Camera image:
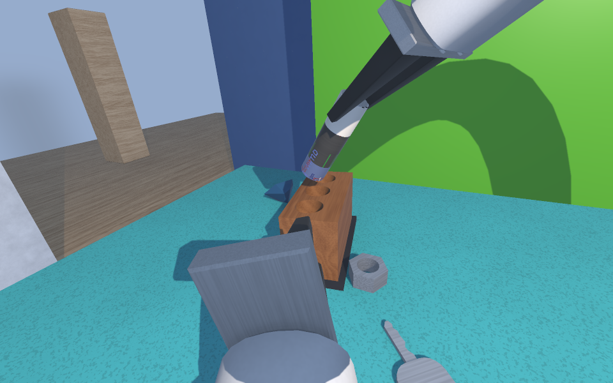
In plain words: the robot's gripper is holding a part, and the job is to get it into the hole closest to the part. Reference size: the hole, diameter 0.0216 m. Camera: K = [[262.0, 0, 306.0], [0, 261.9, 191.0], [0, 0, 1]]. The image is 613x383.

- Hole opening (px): [317, 190]
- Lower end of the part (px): [312, 171]
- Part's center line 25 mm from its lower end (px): [325, 149]
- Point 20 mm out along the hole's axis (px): [316, 168]
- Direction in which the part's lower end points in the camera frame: [-0.38, 0.65, 0.66]
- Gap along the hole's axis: 16.2 mm
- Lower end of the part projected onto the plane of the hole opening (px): [313, 189]
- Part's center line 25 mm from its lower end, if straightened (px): [311, 142]
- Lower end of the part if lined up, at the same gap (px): [316, 172]

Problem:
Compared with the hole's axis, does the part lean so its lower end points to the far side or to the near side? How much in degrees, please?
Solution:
Far side, 21 deg

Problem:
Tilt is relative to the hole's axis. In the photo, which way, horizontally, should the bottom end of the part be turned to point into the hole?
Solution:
Right

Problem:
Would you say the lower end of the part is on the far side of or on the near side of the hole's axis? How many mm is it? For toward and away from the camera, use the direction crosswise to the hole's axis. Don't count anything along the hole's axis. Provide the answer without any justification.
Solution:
Far side, 2.4 mm
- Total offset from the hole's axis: 4.1 mm
